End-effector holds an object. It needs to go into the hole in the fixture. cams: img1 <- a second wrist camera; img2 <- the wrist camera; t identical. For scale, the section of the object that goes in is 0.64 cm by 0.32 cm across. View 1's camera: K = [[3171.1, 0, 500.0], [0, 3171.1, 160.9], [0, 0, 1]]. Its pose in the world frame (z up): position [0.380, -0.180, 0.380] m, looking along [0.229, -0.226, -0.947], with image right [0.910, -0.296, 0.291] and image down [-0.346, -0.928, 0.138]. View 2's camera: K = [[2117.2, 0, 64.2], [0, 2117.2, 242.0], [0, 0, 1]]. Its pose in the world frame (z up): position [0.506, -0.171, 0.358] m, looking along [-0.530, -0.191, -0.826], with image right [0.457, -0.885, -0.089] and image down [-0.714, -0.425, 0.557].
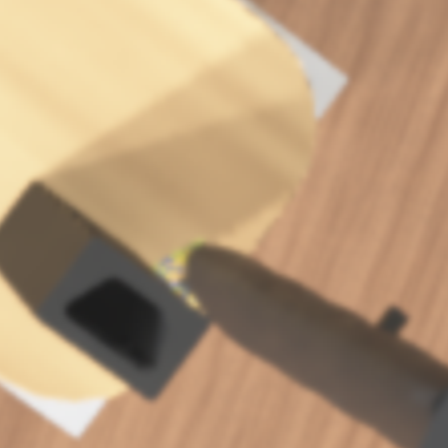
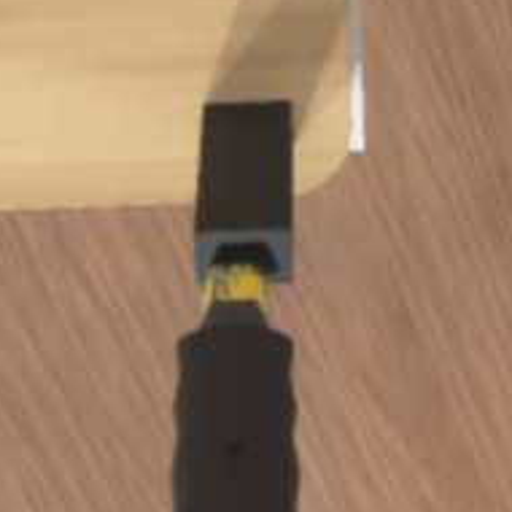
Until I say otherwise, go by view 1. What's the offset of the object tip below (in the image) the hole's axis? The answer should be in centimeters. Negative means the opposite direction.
-0.4
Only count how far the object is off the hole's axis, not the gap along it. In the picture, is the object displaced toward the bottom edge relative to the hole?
No
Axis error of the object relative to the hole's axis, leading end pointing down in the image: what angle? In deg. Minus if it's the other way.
1
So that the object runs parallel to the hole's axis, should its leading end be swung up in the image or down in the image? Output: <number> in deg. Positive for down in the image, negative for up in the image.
-1
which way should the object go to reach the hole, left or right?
left
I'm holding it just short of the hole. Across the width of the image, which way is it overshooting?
To the right.
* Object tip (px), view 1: [207, 279]
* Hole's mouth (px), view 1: [123, 320]
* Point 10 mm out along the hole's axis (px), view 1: [153, 351]
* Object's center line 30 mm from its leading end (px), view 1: [357, 367]
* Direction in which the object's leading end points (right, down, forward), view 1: [-0.34, -0.11, 0.93]
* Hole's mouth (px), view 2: [243, 258]
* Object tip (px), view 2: [234, 279]
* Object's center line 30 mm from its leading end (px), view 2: [235, 474]
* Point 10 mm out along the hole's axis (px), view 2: [241, 317]
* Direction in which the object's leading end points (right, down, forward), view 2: [0.07, -0.51, 0.86]
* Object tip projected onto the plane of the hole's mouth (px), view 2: [236, 213]
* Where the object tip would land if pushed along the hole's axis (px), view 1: [171, 248]
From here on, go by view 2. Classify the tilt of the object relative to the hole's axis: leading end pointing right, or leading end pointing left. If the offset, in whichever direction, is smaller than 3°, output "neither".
neither
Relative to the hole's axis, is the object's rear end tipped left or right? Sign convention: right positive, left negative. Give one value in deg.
1
